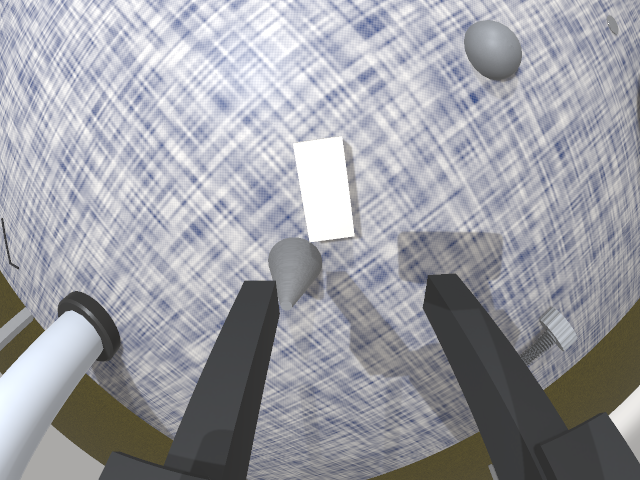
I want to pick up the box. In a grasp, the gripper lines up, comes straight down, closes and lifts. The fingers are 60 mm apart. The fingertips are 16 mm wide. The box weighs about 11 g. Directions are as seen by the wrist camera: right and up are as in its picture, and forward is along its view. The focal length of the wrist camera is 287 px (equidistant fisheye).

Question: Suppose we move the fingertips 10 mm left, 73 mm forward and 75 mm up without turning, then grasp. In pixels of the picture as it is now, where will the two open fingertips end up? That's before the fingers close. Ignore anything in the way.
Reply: (279, 162) and (368, 159)

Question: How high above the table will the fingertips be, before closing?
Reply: 4 mm

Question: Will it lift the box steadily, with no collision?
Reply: Yes

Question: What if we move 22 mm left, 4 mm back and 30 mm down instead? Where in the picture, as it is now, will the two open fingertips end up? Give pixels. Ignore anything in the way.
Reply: (229, 363) and (372, 363)

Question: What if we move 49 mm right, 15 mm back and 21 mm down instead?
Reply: (405, 355) and (529, 335)

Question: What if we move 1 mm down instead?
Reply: (278, 296) and (423, 291)

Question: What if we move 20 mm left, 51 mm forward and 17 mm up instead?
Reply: (257, 249) and (360, 246)

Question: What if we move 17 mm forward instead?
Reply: (283, 288) and (411, 284)

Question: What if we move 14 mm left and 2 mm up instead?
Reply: (244, 289) and (391, 286)

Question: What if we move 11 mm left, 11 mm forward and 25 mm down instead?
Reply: (259, 341) and (389, 339)
